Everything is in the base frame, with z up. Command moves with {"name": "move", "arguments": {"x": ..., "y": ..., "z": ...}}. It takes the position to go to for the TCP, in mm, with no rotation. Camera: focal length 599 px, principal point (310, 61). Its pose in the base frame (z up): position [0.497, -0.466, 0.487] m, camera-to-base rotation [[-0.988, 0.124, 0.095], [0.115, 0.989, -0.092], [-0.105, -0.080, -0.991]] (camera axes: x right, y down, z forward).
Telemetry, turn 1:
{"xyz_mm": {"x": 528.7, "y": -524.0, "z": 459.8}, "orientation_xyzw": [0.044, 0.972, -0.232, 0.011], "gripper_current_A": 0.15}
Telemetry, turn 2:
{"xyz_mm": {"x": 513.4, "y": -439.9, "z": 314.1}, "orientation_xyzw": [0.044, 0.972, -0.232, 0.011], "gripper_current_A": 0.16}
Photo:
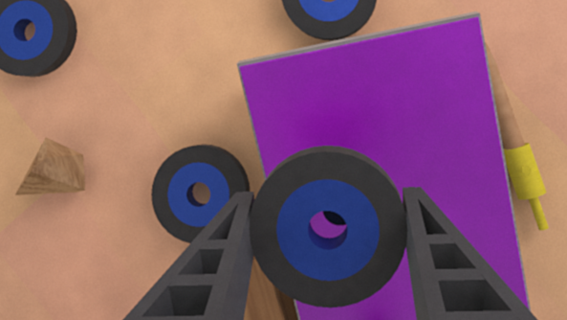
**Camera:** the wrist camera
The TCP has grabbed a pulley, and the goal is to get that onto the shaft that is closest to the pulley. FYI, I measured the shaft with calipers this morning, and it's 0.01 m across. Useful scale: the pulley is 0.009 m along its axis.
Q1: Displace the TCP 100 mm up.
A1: {"name": "move", "arguments": {"x": 513.4, "y": -439.9, "z": 414.1}}
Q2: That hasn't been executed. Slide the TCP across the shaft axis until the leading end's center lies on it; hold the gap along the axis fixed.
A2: {"name": "move", "arguments": {"x": 510.1, "y": -441.2, "z": 314.4}}
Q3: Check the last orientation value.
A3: [0.044, 0.972, -0.232, 0.011]
